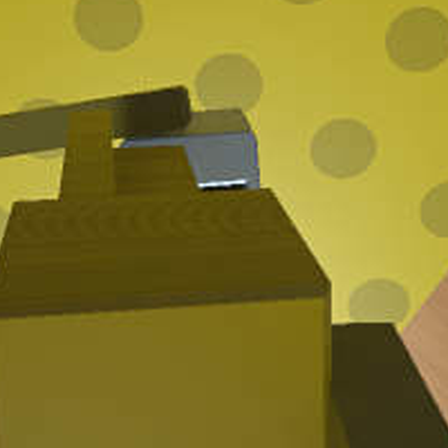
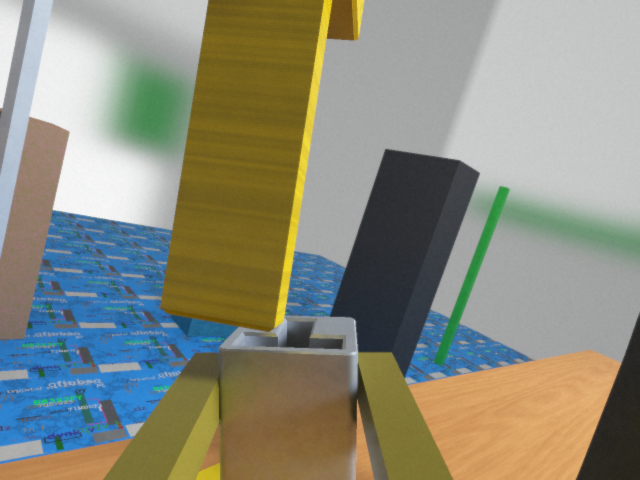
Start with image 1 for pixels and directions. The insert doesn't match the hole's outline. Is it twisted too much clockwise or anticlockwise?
clockwise

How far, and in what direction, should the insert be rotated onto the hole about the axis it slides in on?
4 degrees counterclockwise

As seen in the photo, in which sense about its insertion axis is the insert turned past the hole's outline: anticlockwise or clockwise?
clockwise

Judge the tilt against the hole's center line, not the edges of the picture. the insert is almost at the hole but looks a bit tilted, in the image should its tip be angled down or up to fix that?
its tip should be angled down.

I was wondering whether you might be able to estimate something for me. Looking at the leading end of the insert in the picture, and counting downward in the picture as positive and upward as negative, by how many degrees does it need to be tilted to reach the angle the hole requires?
+7°

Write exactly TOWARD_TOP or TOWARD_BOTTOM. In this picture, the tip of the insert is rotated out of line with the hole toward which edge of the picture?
TOWARD_TOP

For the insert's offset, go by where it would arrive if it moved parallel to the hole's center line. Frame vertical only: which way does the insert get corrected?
Toward the bottom

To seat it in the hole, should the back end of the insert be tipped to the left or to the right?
left

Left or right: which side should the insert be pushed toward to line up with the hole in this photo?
right
